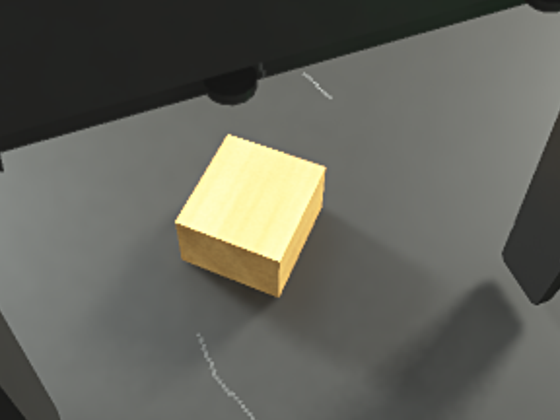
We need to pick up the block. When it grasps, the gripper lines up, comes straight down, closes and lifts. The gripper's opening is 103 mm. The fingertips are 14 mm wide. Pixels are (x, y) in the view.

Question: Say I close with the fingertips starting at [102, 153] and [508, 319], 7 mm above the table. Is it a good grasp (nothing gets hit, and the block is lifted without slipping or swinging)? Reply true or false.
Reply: true
